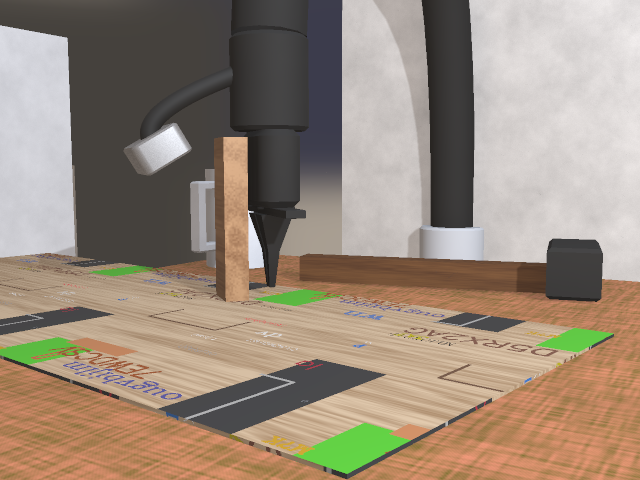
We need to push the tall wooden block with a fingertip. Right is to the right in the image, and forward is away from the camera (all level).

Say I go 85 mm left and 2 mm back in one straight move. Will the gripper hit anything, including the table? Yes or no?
Yes
